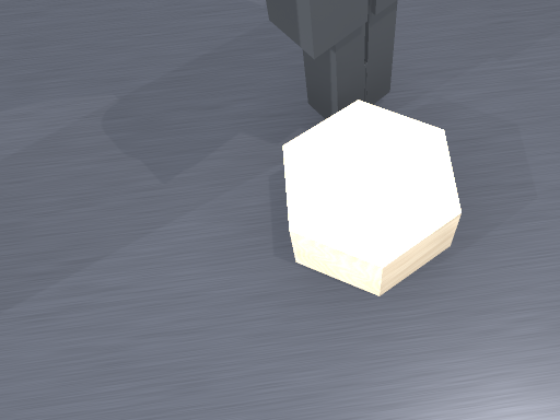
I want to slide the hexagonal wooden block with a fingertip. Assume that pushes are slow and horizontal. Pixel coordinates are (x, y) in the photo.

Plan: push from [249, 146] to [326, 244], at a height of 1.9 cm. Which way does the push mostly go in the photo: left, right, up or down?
down

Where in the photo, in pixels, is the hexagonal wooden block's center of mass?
[368, 197]

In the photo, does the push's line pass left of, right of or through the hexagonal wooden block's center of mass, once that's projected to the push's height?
Left of it

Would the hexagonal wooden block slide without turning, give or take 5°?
No
